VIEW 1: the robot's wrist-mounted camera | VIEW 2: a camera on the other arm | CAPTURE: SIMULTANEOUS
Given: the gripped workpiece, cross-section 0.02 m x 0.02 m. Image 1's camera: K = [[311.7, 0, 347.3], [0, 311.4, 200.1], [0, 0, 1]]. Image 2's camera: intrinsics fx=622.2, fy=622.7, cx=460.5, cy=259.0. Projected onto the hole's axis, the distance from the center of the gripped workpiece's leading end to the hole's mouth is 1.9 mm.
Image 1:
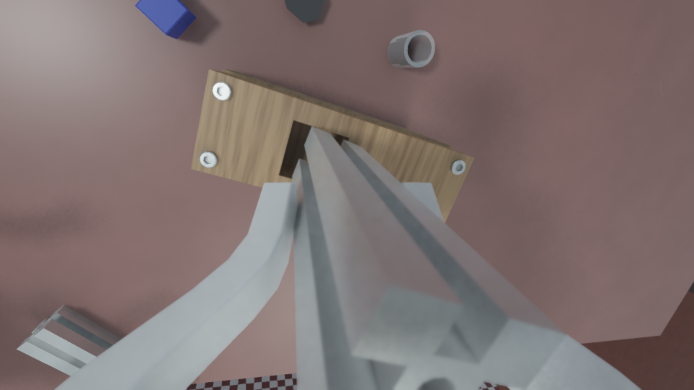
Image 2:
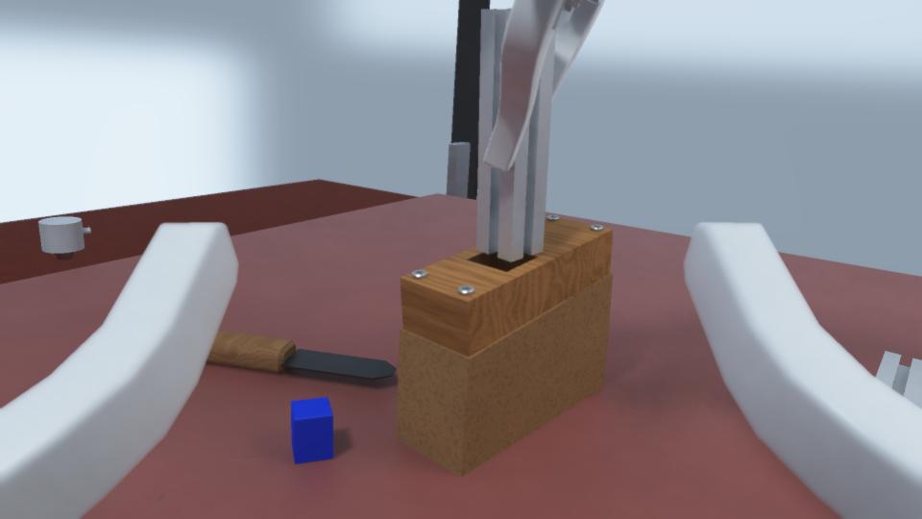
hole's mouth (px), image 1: (313, 156)
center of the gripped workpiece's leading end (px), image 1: (326, 161)
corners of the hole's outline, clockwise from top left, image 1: (293, 120), (349, 137), (332, 190), (278, 175)
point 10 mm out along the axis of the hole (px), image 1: (314, 162)
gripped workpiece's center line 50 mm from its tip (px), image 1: (350, 212)
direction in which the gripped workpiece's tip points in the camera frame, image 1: [-0.17, -0.35, 0.92]
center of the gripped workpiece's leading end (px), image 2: (509, 250)
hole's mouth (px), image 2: (502, 258)
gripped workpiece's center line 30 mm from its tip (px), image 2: (512, 181)
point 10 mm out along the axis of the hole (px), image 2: (502, 235)
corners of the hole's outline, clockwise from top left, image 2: (466, 259), (498, 246), (538, 257), (506, 272)
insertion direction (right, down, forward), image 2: [0.02, 0.93, 0.36]
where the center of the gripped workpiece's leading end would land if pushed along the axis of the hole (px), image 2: (509, 255)
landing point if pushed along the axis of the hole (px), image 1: (326, 160)
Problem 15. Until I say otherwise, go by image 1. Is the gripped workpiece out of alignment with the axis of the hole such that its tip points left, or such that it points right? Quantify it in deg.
left, 2°
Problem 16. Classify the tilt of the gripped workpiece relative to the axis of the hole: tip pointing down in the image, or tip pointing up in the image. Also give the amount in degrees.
up, 1°
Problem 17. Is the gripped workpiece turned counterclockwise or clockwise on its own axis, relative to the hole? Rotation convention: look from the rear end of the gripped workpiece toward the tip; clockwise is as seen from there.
clockwise
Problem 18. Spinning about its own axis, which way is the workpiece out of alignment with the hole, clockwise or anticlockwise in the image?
It's out clockwise.
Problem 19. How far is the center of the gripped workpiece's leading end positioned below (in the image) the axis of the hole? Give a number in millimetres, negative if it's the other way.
1.6
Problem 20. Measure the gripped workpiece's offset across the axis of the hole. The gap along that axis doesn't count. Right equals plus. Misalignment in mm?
4.8 mm
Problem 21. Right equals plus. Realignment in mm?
-4.8 mm
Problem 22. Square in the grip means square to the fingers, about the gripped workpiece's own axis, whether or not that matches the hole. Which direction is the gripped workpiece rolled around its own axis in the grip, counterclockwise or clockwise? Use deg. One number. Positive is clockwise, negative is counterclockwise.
24
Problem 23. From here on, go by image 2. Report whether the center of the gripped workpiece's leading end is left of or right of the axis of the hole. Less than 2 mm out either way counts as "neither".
right
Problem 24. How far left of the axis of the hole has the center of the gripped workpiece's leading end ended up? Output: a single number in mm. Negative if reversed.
-3.1
